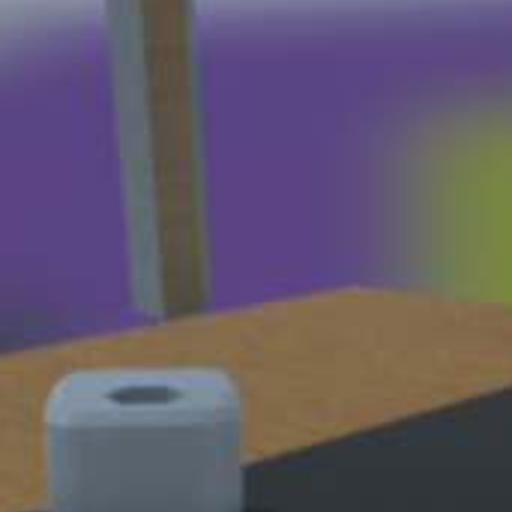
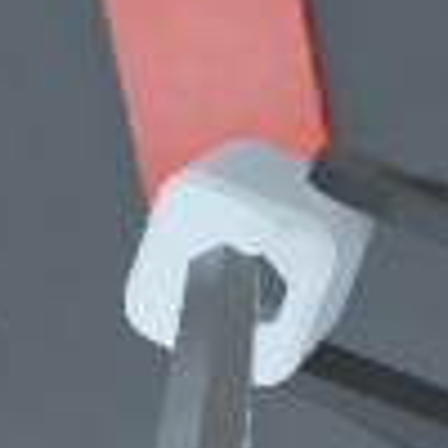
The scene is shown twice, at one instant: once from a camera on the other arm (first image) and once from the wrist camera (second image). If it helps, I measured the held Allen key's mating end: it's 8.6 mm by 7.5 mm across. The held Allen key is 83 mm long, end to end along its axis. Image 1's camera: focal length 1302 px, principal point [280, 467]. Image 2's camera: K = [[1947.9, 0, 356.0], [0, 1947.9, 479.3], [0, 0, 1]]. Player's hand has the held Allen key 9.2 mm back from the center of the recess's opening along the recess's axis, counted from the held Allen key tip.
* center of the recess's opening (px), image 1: [145, 395]
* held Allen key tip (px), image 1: [172, 307]
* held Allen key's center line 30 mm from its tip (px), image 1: [151, 16]
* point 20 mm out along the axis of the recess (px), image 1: [139, 206]
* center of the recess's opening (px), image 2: [250, 290]
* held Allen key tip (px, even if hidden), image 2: [224, 278]
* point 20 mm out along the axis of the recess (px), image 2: [199, 336]
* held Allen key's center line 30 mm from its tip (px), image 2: [210, 393]
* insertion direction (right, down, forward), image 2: [0.21, -0.32, 0.92]
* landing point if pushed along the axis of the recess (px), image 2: [246, 259]
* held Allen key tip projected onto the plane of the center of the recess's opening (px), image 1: [174, 391]
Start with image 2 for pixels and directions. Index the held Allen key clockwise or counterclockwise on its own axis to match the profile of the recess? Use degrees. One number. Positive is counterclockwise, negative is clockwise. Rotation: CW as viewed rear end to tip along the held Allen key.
-18.3
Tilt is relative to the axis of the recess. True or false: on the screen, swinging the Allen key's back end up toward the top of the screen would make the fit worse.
False
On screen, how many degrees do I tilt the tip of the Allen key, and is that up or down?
7.5°, down
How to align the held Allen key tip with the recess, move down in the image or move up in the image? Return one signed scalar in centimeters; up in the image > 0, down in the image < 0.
-0.35
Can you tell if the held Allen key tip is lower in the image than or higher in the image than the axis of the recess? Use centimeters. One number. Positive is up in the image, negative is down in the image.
0.35
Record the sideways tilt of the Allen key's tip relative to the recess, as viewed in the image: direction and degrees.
Left, 12.9°
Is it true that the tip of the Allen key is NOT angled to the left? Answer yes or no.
no
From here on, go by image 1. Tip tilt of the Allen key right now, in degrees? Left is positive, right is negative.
-2.6°
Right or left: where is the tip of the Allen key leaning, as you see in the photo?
right
